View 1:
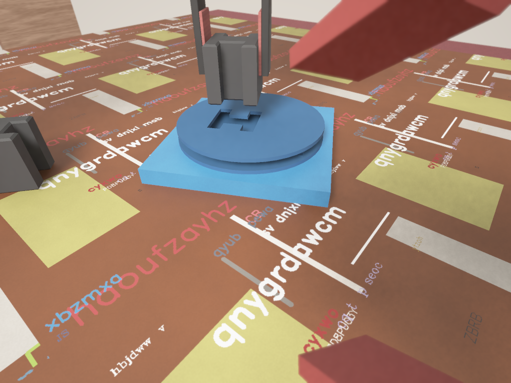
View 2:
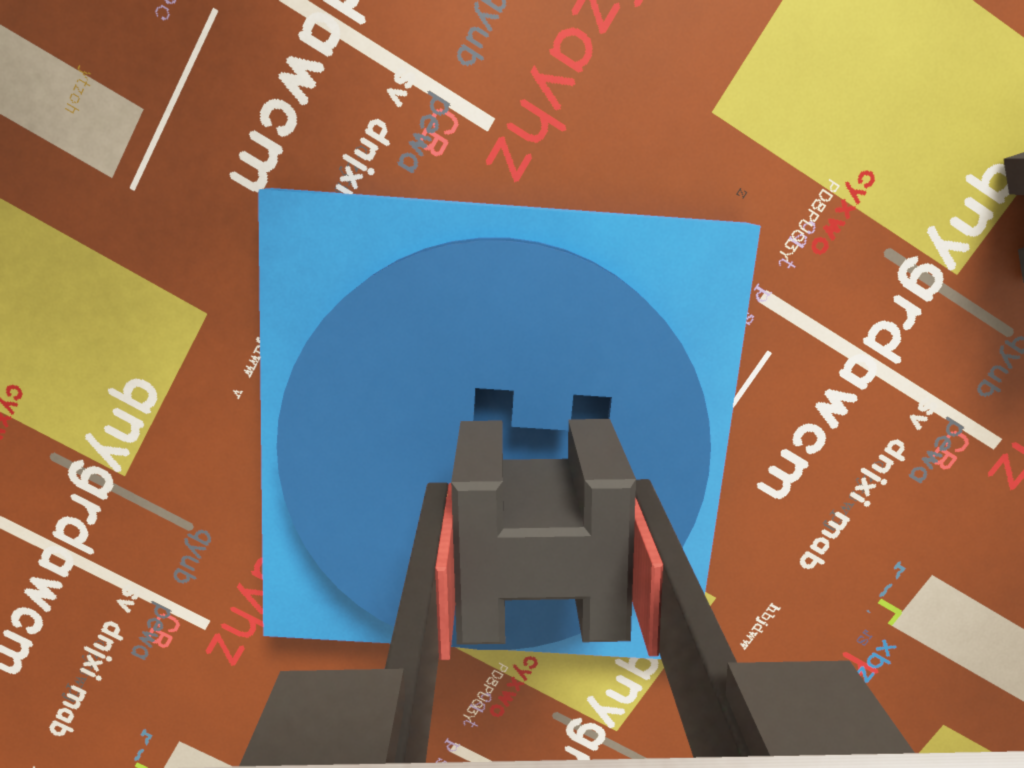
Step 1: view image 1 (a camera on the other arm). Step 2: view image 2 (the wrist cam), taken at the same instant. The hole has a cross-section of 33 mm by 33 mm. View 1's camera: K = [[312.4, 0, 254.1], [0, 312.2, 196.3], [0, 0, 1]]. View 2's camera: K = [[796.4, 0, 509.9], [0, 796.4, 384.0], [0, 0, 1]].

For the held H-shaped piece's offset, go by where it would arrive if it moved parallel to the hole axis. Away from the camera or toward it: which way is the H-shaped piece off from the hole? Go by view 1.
away
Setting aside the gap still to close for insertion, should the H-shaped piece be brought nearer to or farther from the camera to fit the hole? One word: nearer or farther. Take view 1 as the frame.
nearer
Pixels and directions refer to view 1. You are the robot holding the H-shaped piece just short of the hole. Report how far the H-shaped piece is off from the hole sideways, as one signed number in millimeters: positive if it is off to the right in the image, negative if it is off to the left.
+1.5 mm
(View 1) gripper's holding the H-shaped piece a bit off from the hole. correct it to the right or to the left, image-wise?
to the left
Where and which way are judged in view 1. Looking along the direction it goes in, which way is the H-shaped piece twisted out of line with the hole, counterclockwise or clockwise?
It's twisted 4.8° counterclockwise out of line.
